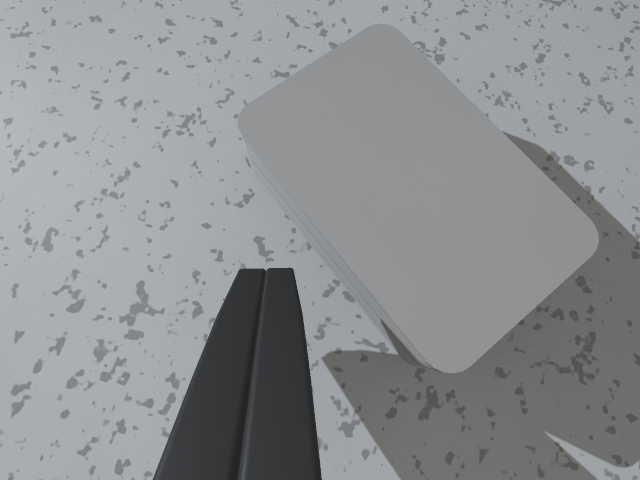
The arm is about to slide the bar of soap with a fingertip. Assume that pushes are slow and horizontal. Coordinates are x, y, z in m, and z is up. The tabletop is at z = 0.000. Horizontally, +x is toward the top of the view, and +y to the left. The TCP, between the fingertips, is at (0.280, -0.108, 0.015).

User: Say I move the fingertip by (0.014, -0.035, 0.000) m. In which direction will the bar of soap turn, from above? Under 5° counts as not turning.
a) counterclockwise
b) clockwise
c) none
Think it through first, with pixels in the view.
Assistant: The push goes from (269, 291) to (409, 236).
In the view, it goes mostly right.
The center of mass is at (401, 194). Projected to the push's height, it's at (404, 189).
The push's line passes below the center of mass.
Pushing right, below the center of mass, turns it counterclockwise.
Answer: a
